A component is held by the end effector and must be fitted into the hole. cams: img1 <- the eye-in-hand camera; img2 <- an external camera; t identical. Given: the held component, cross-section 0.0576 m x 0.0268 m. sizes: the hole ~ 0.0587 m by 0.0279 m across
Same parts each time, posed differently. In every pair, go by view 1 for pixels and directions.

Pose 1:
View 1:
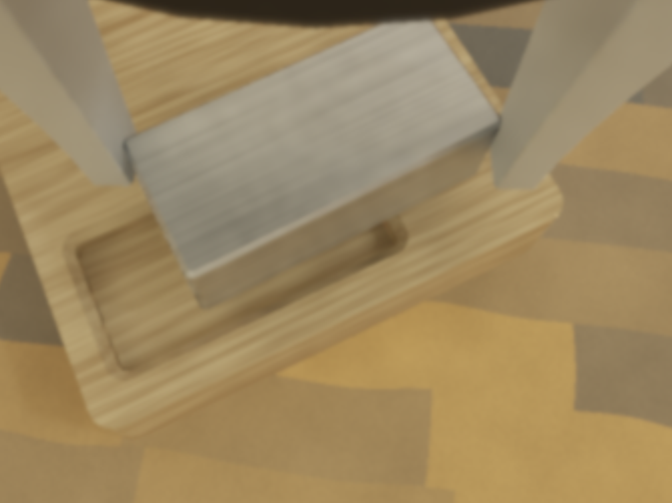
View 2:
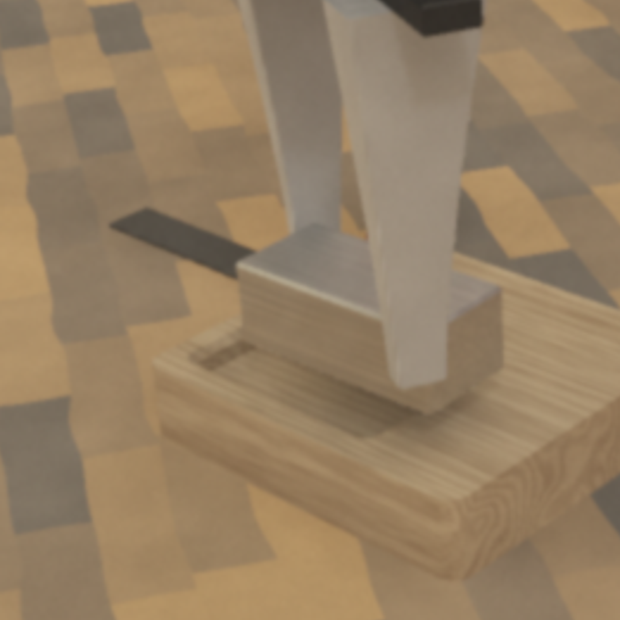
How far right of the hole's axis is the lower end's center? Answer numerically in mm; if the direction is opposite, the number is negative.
15.7

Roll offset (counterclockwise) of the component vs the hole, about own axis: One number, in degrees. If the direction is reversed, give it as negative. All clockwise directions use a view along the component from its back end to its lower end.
2

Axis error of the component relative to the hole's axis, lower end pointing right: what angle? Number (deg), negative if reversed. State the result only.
0

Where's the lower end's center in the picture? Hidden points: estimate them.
(311, 181)

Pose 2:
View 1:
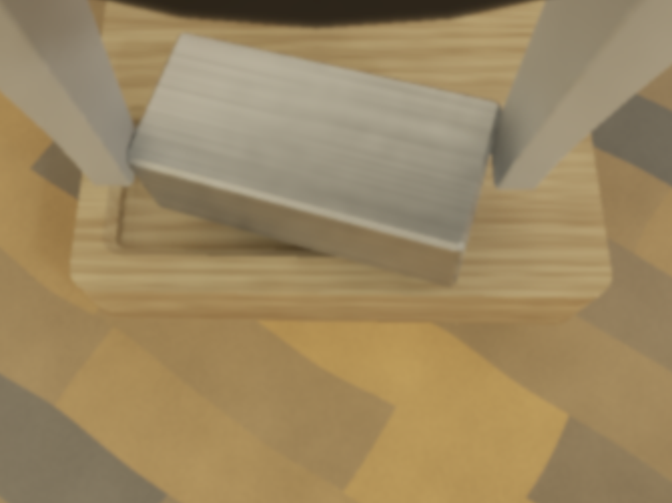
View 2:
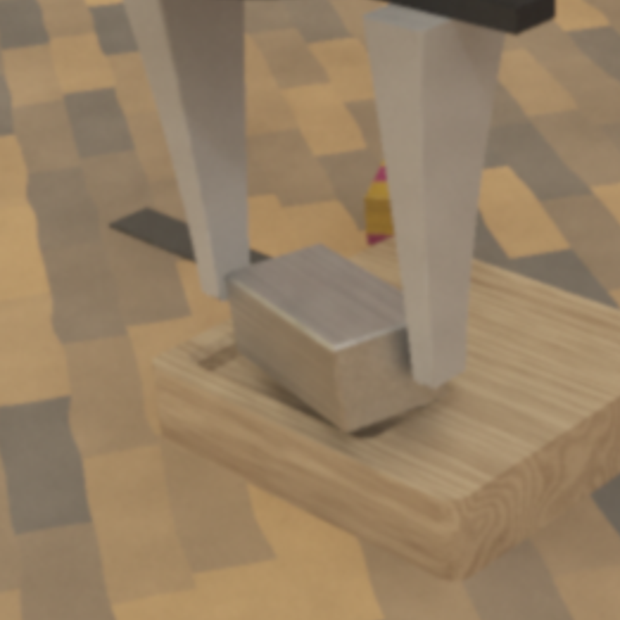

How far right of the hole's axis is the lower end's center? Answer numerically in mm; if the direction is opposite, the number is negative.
9.4

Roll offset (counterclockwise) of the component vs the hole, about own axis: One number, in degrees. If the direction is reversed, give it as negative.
-18

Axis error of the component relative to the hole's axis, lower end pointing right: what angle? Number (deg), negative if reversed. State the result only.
6

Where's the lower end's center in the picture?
(320, 182)

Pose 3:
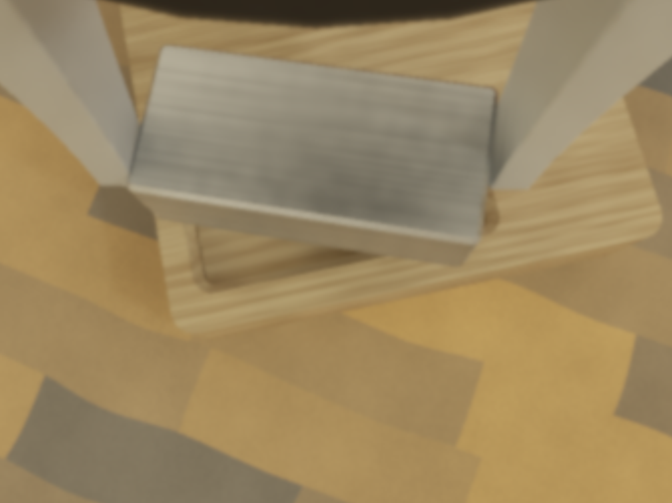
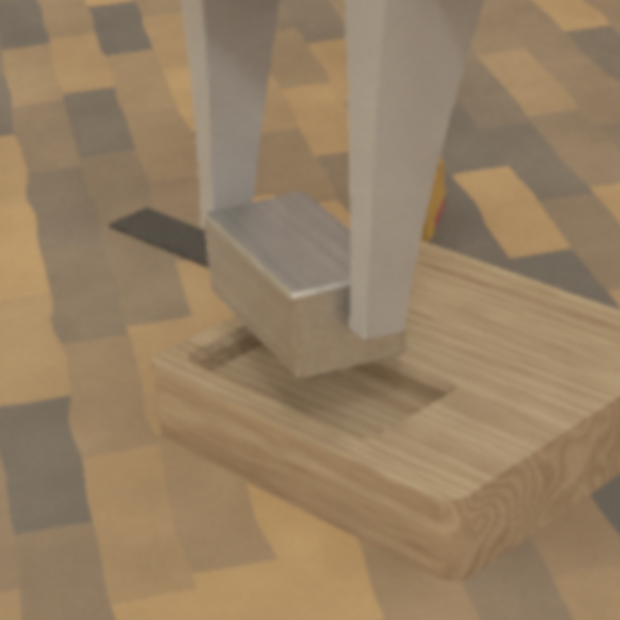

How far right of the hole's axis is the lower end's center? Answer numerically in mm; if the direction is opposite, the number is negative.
-3.2

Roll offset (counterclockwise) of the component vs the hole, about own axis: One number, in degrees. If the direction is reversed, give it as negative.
-22

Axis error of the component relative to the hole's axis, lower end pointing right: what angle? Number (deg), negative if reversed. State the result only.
3

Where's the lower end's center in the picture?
(318, 175)
